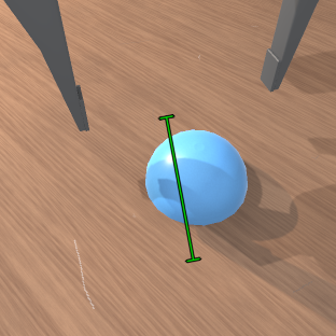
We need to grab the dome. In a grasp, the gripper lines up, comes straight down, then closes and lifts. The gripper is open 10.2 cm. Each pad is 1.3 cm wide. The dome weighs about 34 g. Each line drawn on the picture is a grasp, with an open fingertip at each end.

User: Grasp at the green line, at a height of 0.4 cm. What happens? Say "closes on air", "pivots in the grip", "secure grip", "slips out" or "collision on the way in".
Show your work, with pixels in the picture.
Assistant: Open fingertips: (166, 117) and (193, 260)
Way in: clear.
The fingers overlap it by 2.5 cm from their tips.
Width at the pads: 5.7 cm
Once gripped, the pads press on it about 15° from head-on.
Weight: about 34 g
Center of mass: (196, 168), 1.1 cm horizontally from the middle of where it's gripped
The pads can hold that.
Answer: secure grip
